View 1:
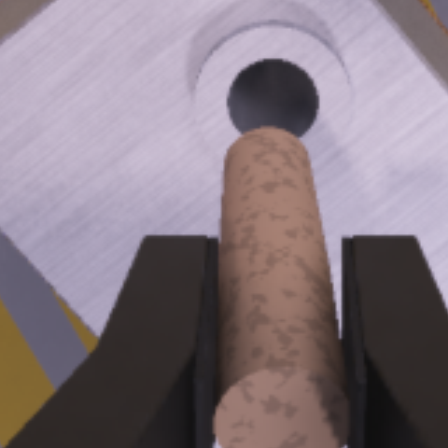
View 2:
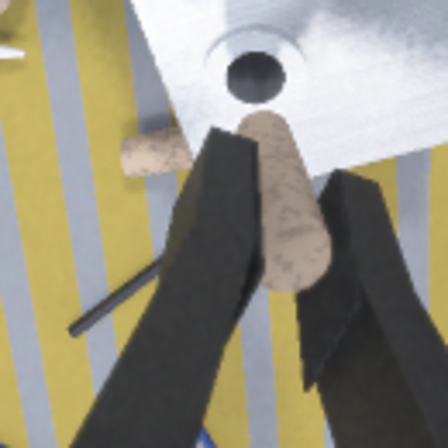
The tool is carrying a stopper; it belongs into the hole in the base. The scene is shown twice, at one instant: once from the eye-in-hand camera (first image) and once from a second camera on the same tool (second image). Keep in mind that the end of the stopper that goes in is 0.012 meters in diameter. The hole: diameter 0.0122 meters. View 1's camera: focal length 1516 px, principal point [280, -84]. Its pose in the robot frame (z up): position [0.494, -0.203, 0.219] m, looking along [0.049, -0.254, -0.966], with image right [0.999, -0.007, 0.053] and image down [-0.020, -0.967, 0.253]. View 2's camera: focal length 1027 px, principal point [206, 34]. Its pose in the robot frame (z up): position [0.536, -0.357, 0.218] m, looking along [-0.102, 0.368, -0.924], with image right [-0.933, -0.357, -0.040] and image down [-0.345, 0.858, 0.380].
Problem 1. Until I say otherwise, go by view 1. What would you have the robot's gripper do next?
Tilt the stopper's back end 2.6 deg left and 11.4 deg to the near side, pivoting on its tip. Move the stopper 1 mm right and 1 mm to the near side. Then slide it straight in.
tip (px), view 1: [266, 165]
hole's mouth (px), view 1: [273, 102]
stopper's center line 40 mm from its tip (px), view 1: [281, 392]
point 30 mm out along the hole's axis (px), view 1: [271, 185]
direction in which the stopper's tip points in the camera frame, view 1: [-0.04, -0.38, 0.92]
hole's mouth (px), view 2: [255, 78]
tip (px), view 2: [263, 136]
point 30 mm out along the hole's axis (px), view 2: [260, 163]
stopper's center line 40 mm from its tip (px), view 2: [283, 237]
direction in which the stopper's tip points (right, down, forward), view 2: [-0.02, -0.27, 0.96]
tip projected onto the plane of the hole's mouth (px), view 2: [259, 77]
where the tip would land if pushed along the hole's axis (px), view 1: [268, 106]
